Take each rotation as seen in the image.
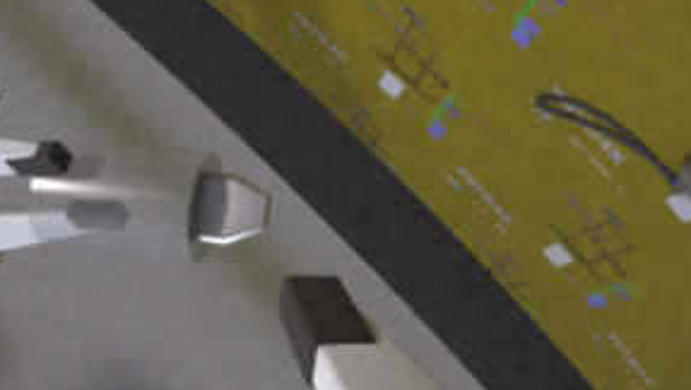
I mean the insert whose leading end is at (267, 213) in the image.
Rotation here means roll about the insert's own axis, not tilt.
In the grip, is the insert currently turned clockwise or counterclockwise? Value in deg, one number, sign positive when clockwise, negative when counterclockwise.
-20
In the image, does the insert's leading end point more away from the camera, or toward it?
Toward
